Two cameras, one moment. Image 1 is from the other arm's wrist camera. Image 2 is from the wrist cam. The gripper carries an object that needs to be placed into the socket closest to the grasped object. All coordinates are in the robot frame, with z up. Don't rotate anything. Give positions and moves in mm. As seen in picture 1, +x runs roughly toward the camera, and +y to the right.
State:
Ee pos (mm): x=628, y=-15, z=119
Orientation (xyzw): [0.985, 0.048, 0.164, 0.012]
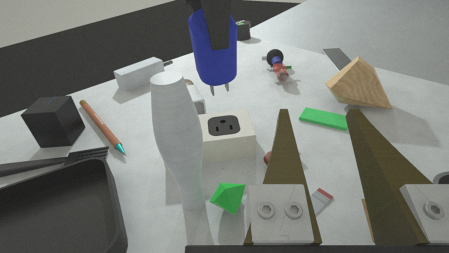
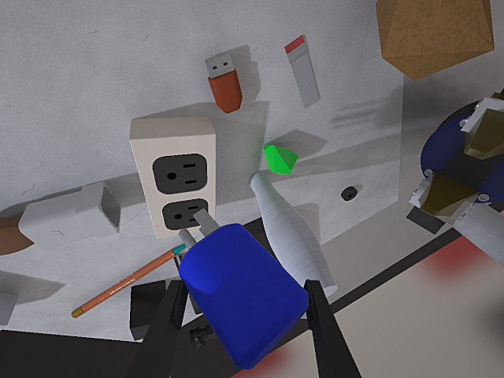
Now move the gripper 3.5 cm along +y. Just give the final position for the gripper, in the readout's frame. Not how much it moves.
x=628, y=20, z=119
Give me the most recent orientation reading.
[0.985, 0.048, 0.164, 0.012]
